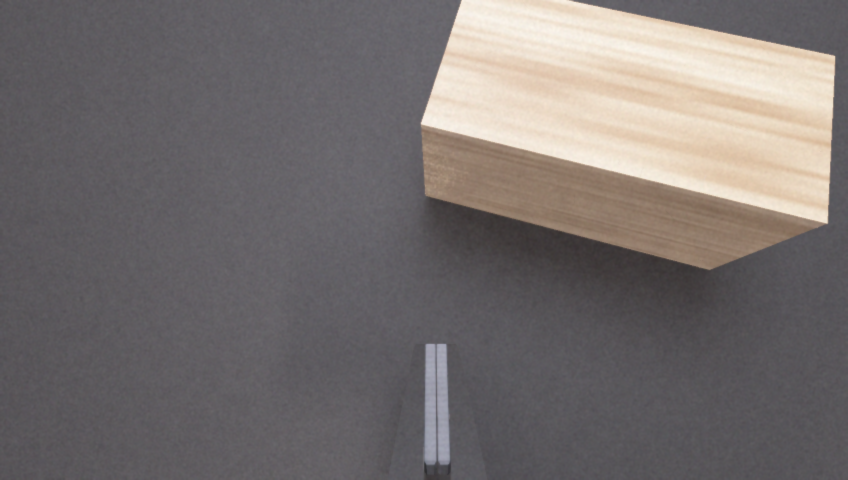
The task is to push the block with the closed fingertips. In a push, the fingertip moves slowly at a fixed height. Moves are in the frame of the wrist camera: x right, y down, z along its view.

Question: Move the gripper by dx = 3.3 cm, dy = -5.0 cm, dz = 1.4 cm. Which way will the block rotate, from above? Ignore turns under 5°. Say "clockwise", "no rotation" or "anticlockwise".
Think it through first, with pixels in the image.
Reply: The push goes from (436, 349) to (563, 141).
In the image, it goes mostly up.
The center of mass is at (598, 136). Projected to the push's height, it's at (588, 151).
The push's line passes left of the center of mass.
Pushing up, left of the center of mass, turns it clockwise.
Answer: clockwise

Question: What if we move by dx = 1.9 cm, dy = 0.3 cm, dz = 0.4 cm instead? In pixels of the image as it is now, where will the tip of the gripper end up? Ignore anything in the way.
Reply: (515, 357)

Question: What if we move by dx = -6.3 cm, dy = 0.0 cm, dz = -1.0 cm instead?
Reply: (126, 361)
